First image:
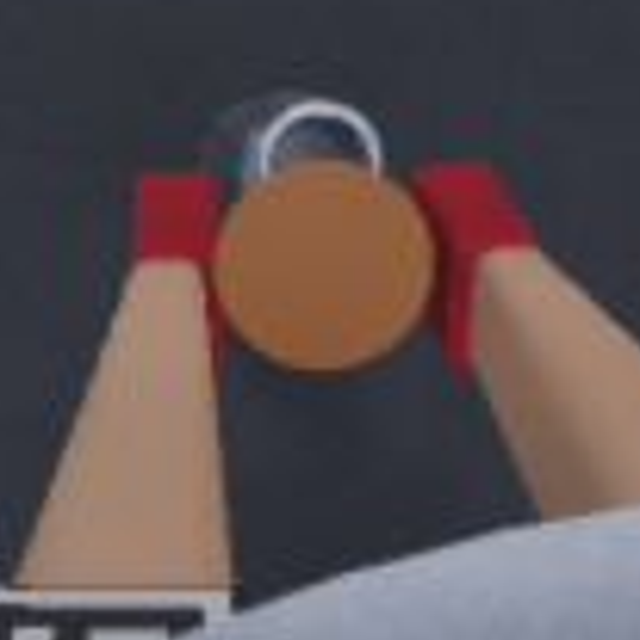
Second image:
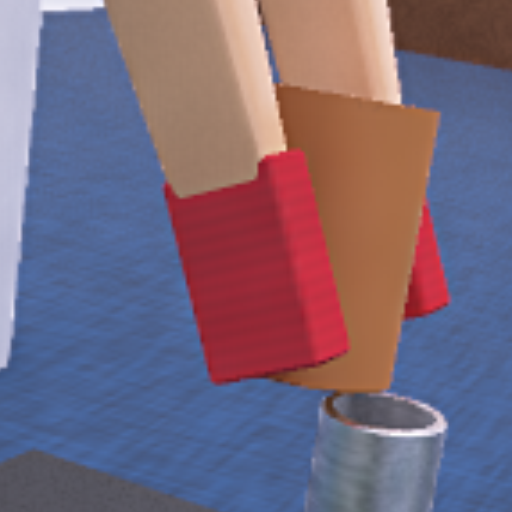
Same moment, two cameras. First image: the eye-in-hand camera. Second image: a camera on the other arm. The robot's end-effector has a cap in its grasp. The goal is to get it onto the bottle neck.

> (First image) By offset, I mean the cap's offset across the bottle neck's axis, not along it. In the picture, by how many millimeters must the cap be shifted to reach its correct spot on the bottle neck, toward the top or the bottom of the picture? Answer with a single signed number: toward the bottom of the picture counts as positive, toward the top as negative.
-10.0 mm

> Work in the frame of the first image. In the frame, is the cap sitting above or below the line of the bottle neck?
Below

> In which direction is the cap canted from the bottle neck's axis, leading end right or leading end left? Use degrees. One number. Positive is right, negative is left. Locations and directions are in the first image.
+7

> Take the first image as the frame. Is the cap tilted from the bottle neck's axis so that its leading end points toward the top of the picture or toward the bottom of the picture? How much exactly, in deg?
up, 2 degrees

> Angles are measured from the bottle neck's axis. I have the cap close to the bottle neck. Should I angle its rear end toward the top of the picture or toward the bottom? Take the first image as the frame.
Top
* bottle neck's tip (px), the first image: (320, 163)
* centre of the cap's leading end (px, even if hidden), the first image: (323, 251)
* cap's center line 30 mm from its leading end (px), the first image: (323, 264)
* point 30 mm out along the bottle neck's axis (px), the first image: (360, 144)
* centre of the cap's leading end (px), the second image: (306, 373)
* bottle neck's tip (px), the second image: (384, 411)
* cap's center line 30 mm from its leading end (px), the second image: (353, 103)
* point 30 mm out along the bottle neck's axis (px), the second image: (430, 139)
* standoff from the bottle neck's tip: 1.7 mm
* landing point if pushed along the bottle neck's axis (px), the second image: (303, 387)
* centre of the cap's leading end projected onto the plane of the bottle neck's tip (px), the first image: (321, 251)
